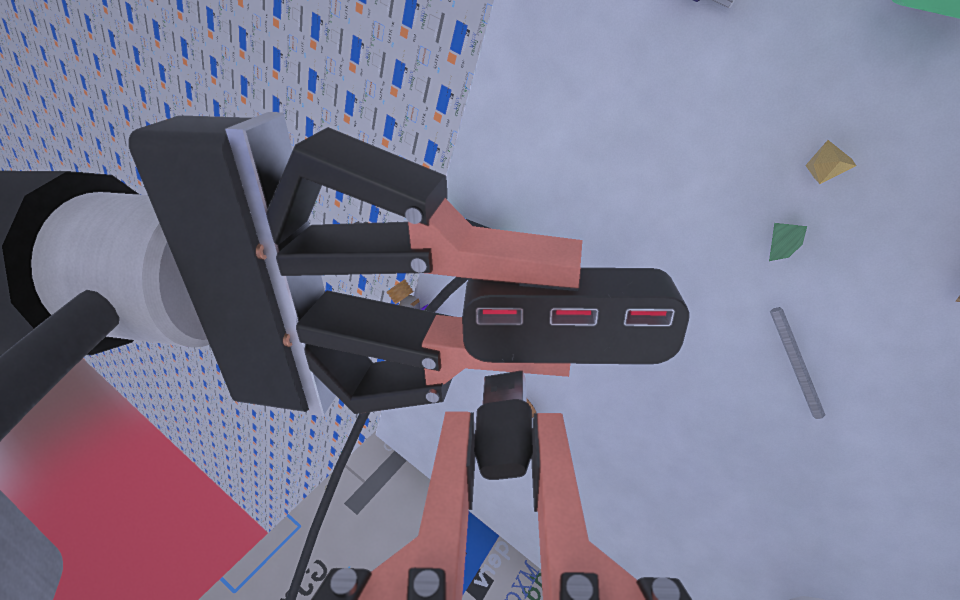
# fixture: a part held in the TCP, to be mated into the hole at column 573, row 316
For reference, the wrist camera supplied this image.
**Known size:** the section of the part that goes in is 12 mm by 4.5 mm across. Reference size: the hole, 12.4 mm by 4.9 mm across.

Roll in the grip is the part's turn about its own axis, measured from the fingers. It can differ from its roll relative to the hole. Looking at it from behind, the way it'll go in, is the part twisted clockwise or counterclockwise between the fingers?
counterclockwise
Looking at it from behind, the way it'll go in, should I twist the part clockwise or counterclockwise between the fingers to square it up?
clockwise
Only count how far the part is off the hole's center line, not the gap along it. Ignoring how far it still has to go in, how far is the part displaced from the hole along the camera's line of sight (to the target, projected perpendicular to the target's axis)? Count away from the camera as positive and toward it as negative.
+18.6 mm
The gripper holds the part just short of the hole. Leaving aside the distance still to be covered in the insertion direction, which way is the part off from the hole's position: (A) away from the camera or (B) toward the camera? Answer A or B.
A
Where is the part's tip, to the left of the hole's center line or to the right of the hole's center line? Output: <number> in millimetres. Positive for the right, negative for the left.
-21.4
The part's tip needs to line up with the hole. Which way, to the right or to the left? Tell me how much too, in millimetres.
right, 21.4 mm
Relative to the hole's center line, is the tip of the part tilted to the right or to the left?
right
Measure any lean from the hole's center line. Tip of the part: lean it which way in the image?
Left
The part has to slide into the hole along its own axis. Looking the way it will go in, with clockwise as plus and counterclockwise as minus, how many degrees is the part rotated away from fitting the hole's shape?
-15.8°
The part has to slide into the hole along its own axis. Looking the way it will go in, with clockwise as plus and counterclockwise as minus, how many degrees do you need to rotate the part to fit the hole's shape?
+15.8°
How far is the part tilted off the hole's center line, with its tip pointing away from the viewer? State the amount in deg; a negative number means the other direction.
-7.5
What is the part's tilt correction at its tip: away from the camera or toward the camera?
The tip needs 7.5° away from the camera.
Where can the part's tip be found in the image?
(505, 377)
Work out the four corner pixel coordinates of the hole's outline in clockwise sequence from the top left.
(552, 309), (597, 309), (595, 324), (551, 323)
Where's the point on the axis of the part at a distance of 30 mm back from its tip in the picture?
(502, 468)
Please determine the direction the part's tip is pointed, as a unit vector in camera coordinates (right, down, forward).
[0.05, -0.65, 0.76]
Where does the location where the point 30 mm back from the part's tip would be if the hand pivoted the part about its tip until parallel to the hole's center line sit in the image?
(504, 459)
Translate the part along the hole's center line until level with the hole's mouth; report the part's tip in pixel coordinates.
(505, 371)
